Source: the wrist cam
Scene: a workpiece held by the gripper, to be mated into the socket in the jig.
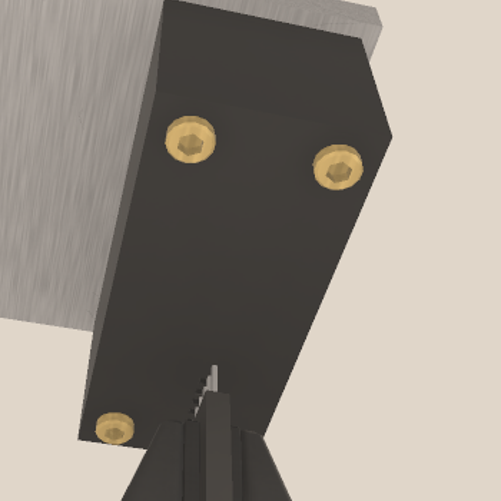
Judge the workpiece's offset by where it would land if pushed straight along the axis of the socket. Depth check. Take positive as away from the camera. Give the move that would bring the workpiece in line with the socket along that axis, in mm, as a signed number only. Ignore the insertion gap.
+6.5

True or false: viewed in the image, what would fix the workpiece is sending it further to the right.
False

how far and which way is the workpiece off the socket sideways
1.5 mm right
